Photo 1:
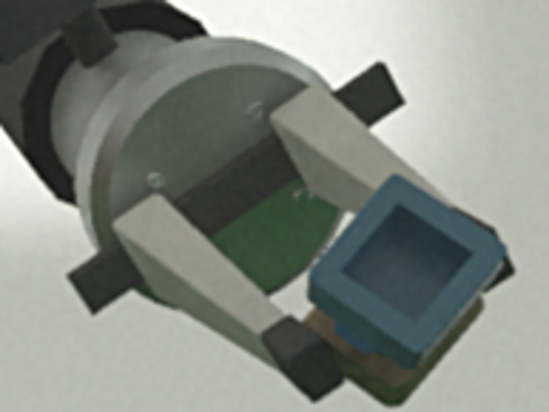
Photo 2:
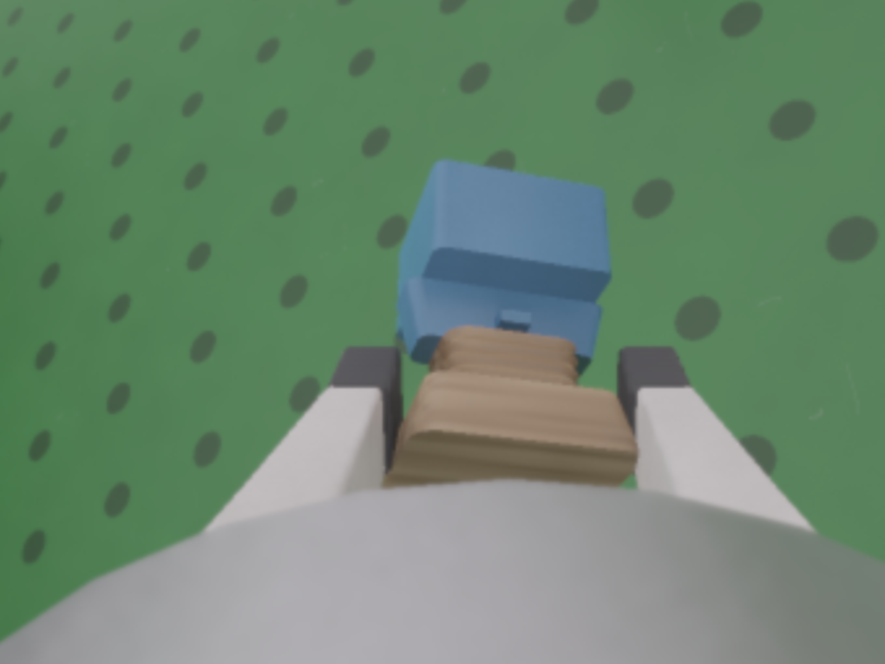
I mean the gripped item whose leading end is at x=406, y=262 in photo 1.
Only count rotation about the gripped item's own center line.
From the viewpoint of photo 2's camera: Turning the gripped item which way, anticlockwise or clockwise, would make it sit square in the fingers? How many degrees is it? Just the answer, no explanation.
anticlockwise, 17 degrees
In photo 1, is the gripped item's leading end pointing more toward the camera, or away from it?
toward
